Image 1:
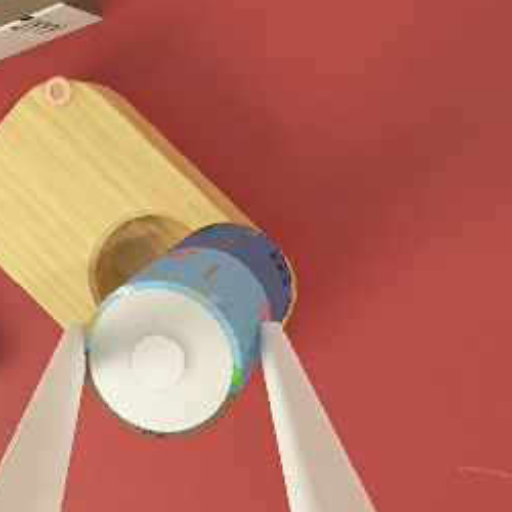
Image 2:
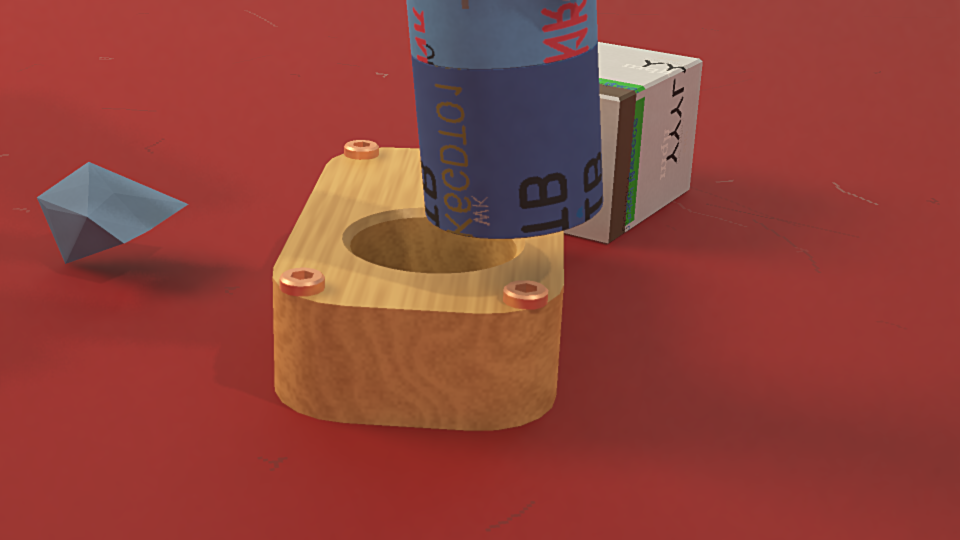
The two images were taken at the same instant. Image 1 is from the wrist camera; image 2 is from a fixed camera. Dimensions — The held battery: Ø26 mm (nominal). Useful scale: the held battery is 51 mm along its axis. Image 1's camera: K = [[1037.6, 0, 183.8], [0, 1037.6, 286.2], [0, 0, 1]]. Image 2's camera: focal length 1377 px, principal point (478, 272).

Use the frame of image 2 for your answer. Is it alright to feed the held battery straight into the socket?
No. Tilt the held battery's back end 6° right, pivoting on its tip. Move the held battery 12.0 mm left and 13.6 mm to the far side. Then push it straight in.
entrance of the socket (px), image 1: (152, 276)
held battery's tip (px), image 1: (228, 285)
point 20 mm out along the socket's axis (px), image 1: (129, 291)
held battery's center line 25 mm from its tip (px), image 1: (198, 318)
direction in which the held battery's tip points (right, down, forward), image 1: [0.26, -0.24, 0.94]
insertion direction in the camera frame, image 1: [0.20, -0.15, 0.97]
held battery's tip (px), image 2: (514, 207)
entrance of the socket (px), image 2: (433, 238)
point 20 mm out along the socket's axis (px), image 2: (437, 116)
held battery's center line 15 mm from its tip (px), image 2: (508, 108)
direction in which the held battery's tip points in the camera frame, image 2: [0.07, 0.92, 0.39]
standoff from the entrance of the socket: 10.5 mm
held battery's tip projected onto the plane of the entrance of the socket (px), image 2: (510, 274)
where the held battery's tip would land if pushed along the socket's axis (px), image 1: (236, 278)
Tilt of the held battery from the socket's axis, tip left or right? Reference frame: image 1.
right
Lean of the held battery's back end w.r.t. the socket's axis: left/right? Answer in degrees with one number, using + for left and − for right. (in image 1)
4
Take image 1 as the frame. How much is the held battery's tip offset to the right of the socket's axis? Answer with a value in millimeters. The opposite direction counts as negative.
18.1
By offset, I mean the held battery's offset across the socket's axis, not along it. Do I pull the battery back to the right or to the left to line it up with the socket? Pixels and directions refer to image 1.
left
